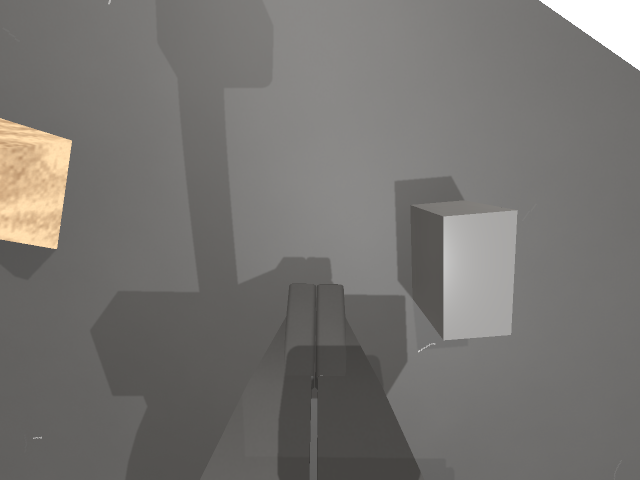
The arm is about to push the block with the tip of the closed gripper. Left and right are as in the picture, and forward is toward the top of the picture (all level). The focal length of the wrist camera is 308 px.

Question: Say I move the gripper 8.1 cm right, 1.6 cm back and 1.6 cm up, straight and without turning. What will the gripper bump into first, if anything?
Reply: The block

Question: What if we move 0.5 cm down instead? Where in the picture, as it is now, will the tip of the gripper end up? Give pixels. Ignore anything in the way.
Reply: (316, 286)

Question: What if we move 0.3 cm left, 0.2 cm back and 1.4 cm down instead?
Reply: (308, 282)

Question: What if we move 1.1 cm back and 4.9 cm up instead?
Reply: (314, 426)

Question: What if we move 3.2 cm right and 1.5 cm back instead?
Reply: (402, 328)
